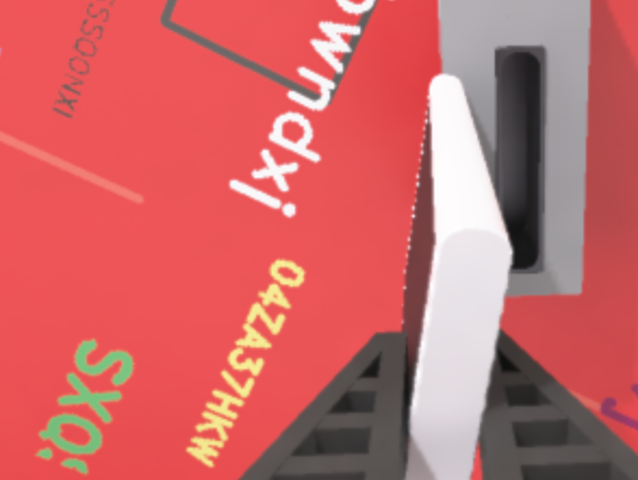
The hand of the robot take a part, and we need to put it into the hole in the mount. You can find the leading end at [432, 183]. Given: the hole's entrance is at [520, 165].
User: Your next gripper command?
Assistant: Roll the part 10 deg counterclockwise, as seen from its tail end. Move the part 23.7 mm right and 4.4 mm up in the image. Then guide it straight in.
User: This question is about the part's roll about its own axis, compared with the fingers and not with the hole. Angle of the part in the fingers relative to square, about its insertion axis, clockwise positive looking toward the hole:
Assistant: +10°
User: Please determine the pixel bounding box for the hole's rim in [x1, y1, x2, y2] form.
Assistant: [501, 52, 540, 269]
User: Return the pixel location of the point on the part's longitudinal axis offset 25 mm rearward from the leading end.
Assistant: [433, 209]
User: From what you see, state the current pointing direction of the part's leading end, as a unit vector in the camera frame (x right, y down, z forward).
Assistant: [-0.03, -0.34, 0.94]
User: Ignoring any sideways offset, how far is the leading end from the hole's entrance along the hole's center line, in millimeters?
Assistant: Can't tell exactly from nearly end-on: roughly 0 to 8 mm. A look from the side would settle it.
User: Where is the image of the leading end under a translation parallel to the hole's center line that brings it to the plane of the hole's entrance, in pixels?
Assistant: [432, 182]
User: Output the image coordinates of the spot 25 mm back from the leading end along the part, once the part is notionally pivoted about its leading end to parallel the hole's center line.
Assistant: [433, 209]
